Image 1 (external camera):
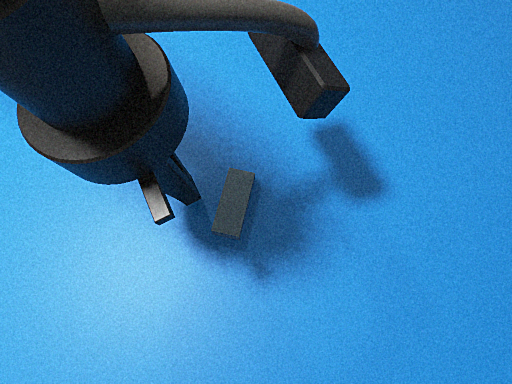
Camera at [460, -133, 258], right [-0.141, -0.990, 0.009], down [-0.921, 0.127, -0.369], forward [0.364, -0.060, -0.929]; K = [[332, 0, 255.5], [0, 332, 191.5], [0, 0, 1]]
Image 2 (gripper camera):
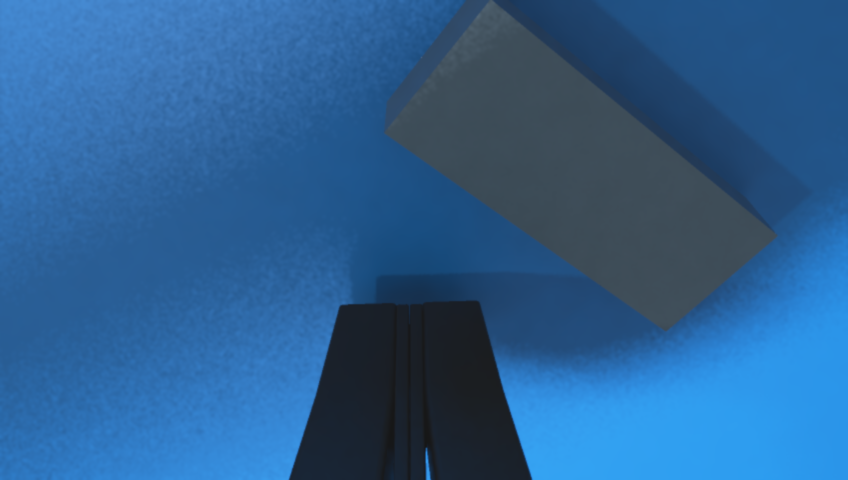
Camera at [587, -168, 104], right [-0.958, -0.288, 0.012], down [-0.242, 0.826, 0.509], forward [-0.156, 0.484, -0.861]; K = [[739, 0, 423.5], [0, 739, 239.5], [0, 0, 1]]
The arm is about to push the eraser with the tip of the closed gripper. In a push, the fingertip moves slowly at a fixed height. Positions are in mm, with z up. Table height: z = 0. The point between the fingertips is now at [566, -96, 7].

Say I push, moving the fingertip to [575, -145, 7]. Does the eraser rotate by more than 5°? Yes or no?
Yes

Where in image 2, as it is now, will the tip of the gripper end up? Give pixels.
[450, 26]

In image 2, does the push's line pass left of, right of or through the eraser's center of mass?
Left of it
